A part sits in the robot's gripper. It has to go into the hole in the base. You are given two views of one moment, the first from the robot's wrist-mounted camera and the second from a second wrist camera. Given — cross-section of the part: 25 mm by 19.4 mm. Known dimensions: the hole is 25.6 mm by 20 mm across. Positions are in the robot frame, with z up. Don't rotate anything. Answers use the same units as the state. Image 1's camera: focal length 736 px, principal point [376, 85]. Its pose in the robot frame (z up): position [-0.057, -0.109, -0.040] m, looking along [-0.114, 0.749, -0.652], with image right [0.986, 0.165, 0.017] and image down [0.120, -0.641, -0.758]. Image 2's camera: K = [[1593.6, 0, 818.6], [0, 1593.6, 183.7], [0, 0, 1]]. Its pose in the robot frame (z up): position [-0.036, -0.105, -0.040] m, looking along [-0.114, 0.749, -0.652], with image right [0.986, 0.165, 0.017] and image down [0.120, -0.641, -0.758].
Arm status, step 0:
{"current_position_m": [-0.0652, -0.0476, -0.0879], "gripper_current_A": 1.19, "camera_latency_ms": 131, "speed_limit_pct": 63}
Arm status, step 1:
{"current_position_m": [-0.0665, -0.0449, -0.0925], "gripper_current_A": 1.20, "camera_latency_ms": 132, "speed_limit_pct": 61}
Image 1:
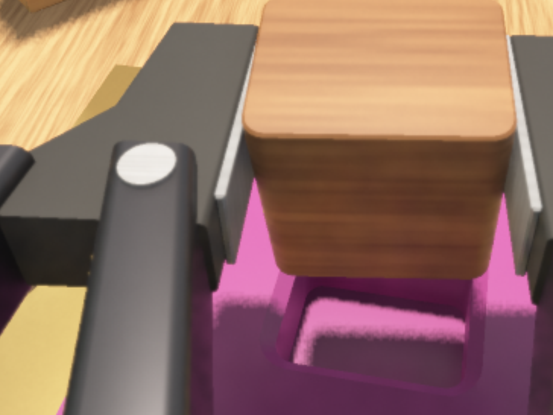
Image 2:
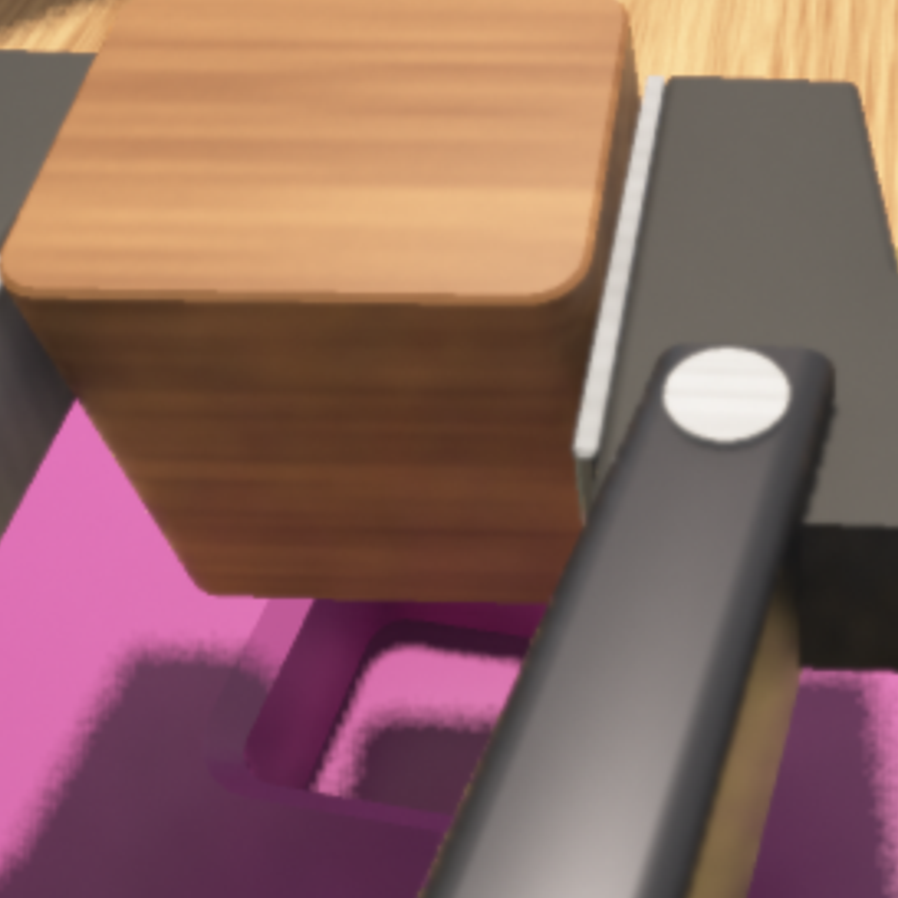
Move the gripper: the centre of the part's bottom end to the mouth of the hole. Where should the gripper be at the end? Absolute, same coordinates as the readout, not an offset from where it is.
[-0.0665, -0.0460, -0.1112]
